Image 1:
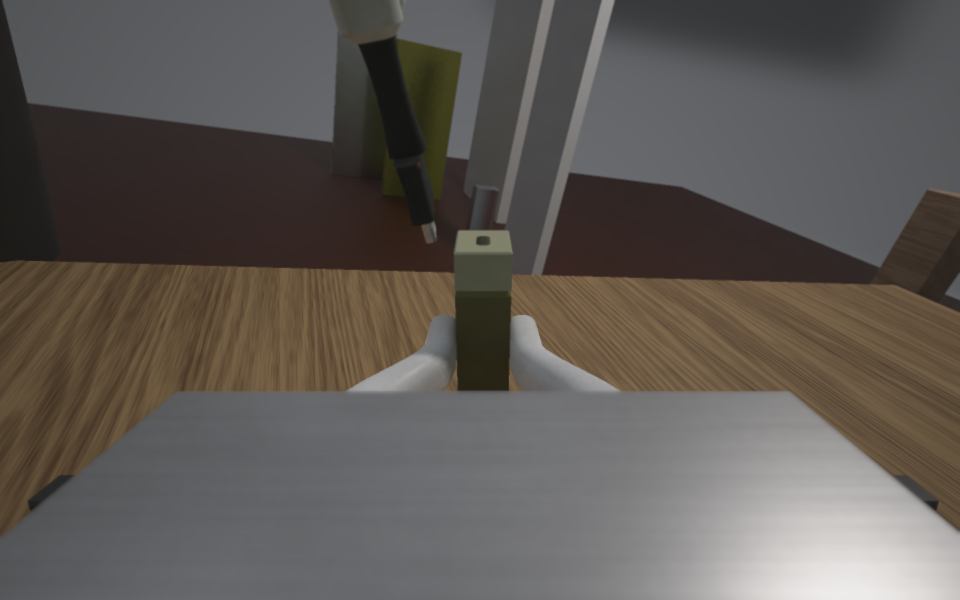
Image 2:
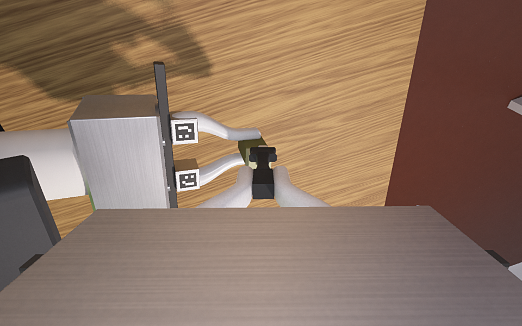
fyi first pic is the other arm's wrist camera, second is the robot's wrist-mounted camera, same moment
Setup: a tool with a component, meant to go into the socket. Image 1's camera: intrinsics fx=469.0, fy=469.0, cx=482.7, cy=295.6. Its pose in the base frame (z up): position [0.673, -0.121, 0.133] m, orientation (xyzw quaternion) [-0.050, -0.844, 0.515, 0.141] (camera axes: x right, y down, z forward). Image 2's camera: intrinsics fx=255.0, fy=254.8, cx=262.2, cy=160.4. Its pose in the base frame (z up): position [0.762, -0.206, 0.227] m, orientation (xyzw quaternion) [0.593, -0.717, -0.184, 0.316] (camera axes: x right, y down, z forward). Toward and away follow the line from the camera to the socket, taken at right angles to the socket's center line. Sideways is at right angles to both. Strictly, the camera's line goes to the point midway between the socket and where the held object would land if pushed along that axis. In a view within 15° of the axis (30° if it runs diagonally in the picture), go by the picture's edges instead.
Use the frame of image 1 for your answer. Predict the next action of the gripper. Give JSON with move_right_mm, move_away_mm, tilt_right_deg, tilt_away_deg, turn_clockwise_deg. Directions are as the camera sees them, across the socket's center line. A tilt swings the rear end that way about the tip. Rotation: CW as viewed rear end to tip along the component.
{"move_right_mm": 12.5, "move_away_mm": -1.1, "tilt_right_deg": 10, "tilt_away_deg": 16, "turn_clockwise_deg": 4}

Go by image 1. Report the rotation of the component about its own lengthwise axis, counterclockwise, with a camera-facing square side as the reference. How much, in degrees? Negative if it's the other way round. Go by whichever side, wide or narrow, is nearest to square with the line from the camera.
-8

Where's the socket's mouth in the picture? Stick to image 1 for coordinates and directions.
(483, 240)

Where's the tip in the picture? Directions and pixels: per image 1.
(431, 236)

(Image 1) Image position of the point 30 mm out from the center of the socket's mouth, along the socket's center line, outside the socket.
(483, 106)

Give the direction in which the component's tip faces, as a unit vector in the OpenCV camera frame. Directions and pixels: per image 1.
[0.15, 0.74, 0.65]

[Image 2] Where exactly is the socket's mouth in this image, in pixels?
(260, 162)

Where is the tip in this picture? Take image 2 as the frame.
(262, 147)

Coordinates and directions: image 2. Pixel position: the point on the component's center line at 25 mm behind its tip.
(262, 159)

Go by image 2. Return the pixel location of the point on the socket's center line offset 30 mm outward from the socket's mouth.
(273, 186)

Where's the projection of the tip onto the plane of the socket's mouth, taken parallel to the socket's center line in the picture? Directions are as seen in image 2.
(262, 146)

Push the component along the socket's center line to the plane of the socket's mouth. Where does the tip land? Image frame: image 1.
(431, 240)
